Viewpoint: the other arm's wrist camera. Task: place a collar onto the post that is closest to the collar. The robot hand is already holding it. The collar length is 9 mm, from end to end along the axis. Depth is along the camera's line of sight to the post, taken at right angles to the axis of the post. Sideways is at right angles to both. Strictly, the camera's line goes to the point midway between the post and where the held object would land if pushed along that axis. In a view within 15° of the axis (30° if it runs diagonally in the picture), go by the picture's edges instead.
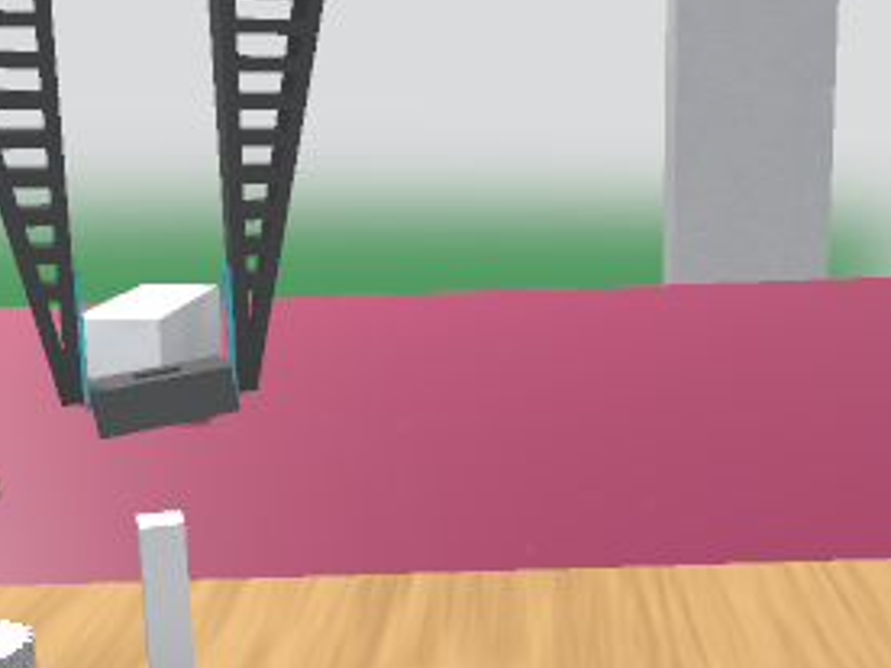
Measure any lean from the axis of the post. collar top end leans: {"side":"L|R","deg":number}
{"side":"L","deg":8}

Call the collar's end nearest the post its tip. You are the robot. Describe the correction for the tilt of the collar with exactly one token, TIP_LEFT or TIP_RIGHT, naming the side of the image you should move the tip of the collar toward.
TIP_LEFT

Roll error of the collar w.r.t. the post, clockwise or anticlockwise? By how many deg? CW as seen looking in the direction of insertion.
0°
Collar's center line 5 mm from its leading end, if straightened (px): (165, 393)
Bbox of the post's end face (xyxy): [136, 510, 184, 528]
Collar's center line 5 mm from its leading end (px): (162, 393)
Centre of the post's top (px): (160, 519)
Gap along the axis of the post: 21.4 mm

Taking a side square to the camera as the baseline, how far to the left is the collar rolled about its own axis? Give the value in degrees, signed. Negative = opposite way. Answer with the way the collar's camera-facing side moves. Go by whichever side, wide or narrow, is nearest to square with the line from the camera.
-2
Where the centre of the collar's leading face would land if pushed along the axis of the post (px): (174, 517)
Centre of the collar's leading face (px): (167, 417)

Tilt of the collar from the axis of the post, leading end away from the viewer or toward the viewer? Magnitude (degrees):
7° toward

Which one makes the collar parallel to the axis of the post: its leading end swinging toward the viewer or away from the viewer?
Away
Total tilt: 10°
